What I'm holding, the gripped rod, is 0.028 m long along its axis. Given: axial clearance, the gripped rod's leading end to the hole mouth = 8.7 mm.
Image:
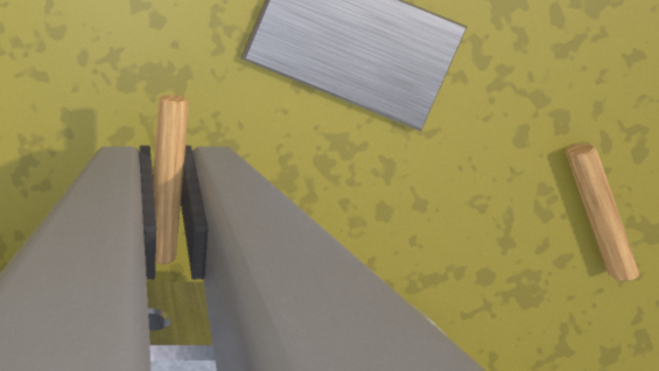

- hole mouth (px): (151, 319)
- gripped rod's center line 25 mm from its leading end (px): (172, 117)
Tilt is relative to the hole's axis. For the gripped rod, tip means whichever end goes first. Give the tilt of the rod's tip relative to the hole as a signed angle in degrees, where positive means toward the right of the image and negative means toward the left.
-4°
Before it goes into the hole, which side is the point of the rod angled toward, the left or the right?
It's angled toward the left.
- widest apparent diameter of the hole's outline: 32 px
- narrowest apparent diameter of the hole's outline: 18 px
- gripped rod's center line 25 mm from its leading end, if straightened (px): (162, 114)
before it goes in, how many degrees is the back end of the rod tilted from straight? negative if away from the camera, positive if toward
+4°
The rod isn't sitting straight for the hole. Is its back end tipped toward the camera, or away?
Toward
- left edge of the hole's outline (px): (135, 318)
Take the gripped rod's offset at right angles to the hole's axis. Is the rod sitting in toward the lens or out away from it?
out
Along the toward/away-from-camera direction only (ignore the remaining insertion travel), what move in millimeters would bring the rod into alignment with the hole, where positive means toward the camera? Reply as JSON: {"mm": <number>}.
{"mm": 4.2}
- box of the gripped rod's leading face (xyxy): [147, 249, 176, 265]
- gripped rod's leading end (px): (161, 257)
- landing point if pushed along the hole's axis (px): (161, 305)
